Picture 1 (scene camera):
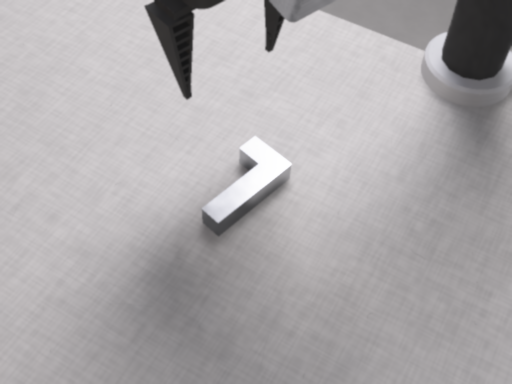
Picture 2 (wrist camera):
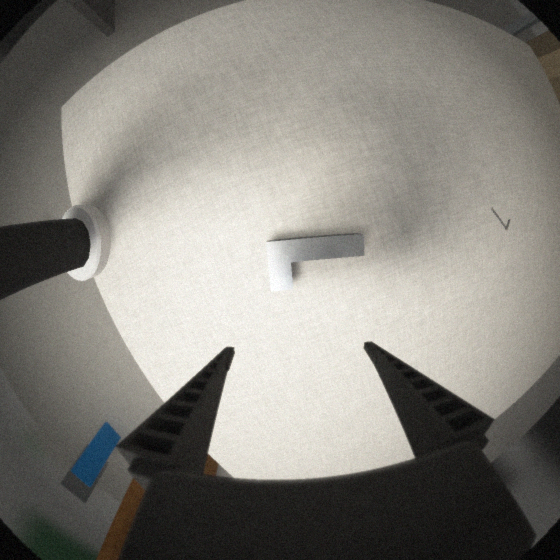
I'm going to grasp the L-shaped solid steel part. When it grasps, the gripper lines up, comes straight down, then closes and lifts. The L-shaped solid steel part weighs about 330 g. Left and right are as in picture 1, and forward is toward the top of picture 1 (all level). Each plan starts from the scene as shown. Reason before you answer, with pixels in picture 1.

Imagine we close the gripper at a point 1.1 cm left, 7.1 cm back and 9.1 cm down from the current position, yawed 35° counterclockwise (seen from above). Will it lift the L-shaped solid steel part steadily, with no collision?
Open fingertips: [200, 254] and [227, 179]
Their height above the table: 0.7 cm
Way in: clear.
The fingers overlap it by 1.3 cm from their tips.
They meet a corner or a slope.
That's too steep for friction to hold.
Answer: No.

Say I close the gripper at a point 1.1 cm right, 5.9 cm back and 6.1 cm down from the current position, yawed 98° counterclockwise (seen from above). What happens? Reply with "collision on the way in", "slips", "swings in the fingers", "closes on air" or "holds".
Open fingertips: [206, 157] and [279, 208]
Their height above the table: 3.7 cm
Way in: clear.
Between the pads: nothing. They close 1.7 cm short of it.
Answer: closes on air

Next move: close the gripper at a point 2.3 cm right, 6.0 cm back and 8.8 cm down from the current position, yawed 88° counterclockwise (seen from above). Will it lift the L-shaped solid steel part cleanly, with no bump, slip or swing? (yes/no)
Open fingertips: [228, 174] and [286, 234]
Their height above the table: 1.0 cm
Way in: clear.
The fingers overlap it by 1.1 cm from their tips.
Width at the pads: 2.0 cm
Once gripped, the pads press on it about 15° from head-on.
Weight: about 330 g
Center of mass: [249, 184], 0.9 cm horizontally from the middle of where it's gripped
The pads can hold that.
Answer: yes

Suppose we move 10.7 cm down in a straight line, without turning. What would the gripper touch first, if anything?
Path of the gripper's tip: [229, 72] to [229, 160]
Height above the table: 9.8 cm to -0.9 cm
After 10.0 cm, a finger hits the table at [263, 135].
Answer: The table
